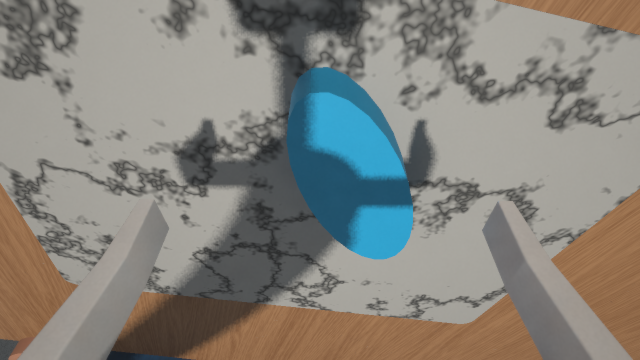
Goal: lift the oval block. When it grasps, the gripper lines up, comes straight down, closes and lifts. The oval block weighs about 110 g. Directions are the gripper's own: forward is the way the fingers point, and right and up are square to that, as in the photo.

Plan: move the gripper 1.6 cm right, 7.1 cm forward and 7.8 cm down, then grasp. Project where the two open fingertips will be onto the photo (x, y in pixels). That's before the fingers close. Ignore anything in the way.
(269, 205) and (433, 206)

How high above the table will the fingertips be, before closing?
0.7 cm

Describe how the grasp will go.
It's held firmly, and lifts cleanly.
